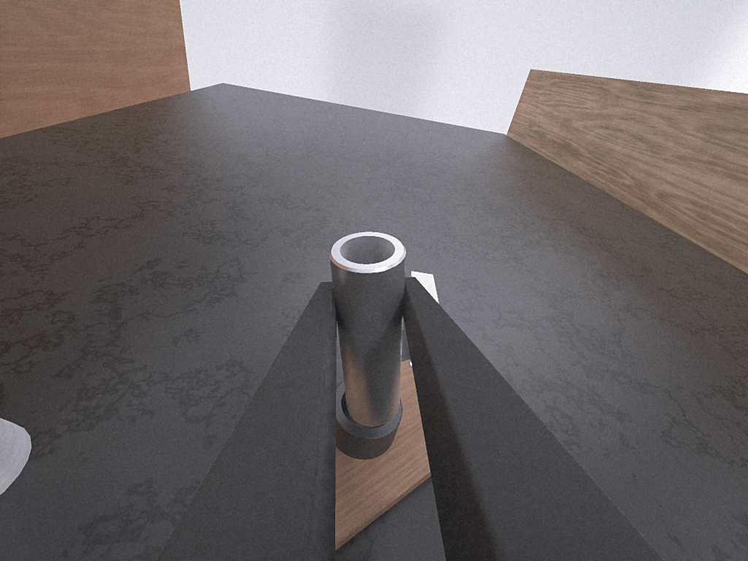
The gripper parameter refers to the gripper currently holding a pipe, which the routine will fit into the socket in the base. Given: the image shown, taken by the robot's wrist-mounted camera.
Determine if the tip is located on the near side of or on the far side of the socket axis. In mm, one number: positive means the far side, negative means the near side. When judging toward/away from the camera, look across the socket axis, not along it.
-6
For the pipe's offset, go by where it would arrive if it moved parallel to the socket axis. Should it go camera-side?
No.
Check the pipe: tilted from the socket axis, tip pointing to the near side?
No
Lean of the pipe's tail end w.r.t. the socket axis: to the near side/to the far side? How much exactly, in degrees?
4.0 degrees to the near side
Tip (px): (372, 401)
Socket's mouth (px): (367, 403)
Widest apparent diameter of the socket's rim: 53 px
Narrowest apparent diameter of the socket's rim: 45 px
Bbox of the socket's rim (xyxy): [341, 382, 393, 428]
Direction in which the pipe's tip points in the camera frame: [0.02, 0.81, 0.59]
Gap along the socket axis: 10 mm
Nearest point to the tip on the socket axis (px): (371, 388)
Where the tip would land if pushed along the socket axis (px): (368, 416)
